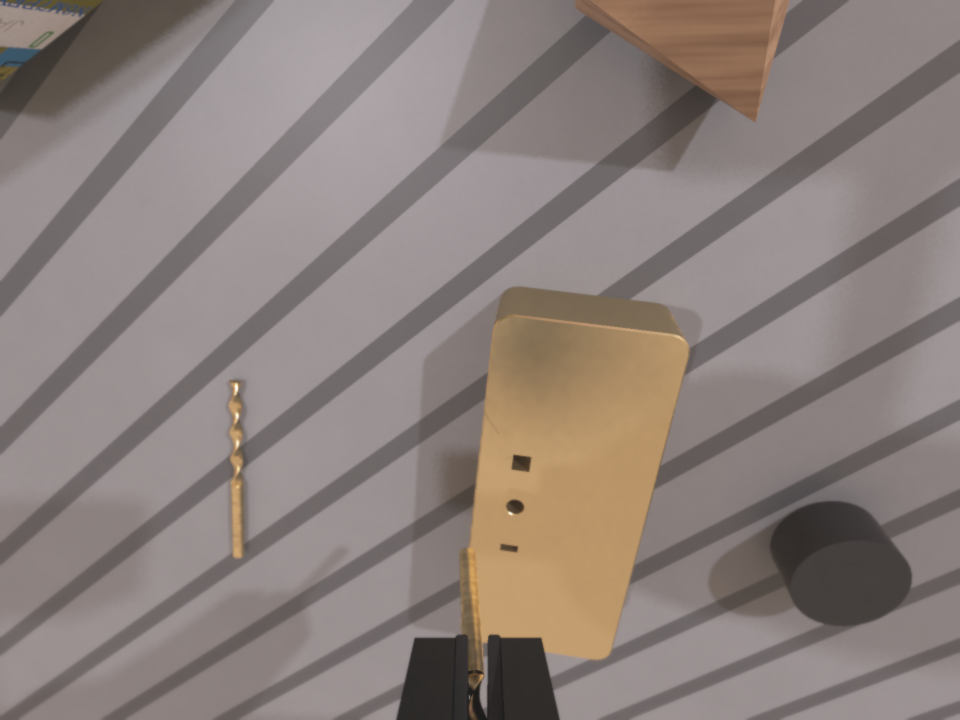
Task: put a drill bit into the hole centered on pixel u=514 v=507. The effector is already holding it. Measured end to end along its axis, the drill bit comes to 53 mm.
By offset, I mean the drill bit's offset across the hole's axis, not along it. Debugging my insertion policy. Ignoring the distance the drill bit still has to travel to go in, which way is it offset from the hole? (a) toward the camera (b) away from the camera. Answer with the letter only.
a

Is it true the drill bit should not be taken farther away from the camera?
No

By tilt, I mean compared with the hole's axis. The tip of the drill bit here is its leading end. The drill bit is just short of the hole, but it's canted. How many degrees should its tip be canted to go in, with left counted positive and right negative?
-10°

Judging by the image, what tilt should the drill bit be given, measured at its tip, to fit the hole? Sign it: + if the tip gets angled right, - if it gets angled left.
10°

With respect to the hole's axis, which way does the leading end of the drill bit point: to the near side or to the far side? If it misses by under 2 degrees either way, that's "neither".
Near side

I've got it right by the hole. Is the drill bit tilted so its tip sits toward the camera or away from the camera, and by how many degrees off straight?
Tip toward the camera, 2°
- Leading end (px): [467, 552]
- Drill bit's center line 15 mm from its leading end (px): [471, 624]
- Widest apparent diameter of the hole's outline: 18 px
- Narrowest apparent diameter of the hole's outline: 14 px
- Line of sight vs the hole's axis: 38 degrees
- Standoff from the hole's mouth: 20 mm
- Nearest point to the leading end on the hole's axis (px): [509, 577]
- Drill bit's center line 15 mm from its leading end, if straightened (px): [455, 620]
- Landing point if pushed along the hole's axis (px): [478, 485]
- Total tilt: 10 degrees
